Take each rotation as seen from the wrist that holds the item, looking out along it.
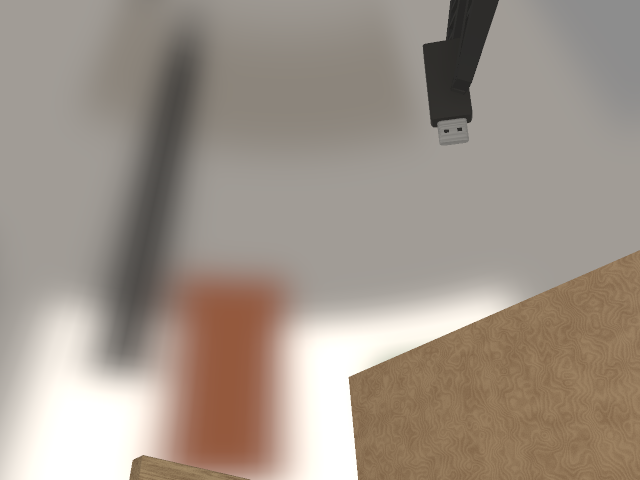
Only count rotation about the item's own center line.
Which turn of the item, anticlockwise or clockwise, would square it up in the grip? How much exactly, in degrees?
anticlockwise, 17 degrees
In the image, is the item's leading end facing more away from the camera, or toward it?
toward
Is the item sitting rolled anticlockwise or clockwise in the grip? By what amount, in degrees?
clockwise, 17 degrees
